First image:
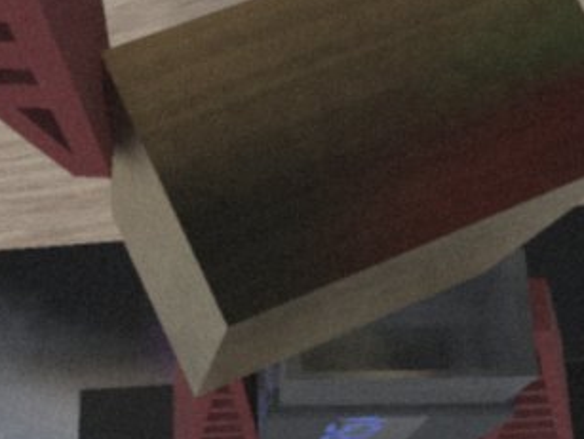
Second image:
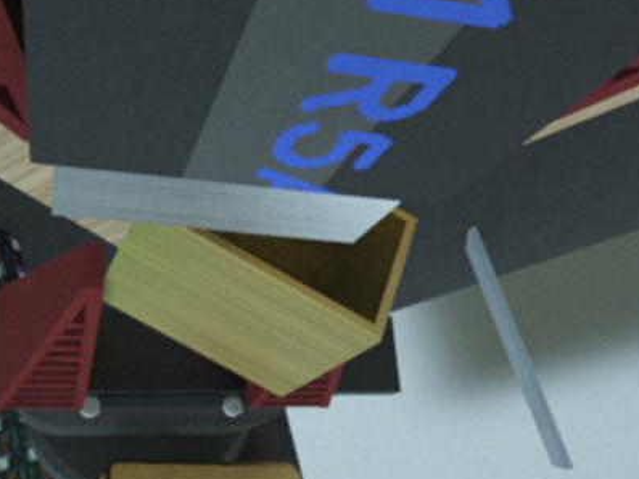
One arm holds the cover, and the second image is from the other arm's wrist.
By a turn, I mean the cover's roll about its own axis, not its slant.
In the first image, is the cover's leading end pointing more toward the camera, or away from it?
away
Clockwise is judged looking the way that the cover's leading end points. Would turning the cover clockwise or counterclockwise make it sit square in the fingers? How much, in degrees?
clockwise, 27 degrees
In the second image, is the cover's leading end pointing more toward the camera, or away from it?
toward
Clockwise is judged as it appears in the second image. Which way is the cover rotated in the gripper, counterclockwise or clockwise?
clockwise
